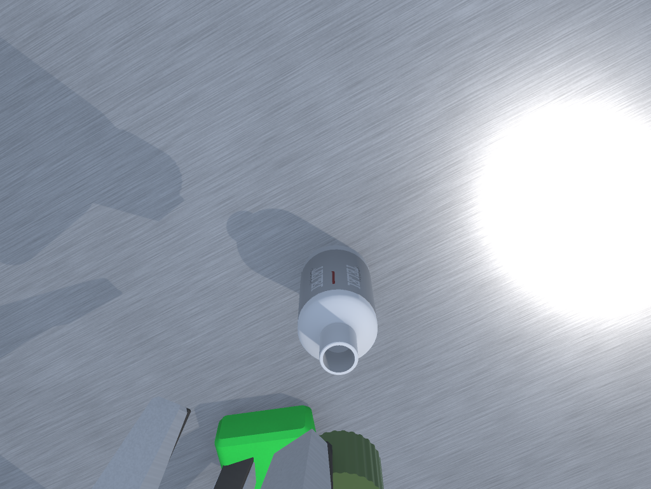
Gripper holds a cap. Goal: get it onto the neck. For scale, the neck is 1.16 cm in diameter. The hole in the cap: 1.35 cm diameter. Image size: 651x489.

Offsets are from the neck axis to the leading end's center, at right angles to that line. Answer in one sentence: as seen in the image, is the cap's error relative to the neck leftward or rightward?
Its error is leftward.
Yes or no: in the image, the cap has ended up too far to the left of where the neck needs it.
Yes
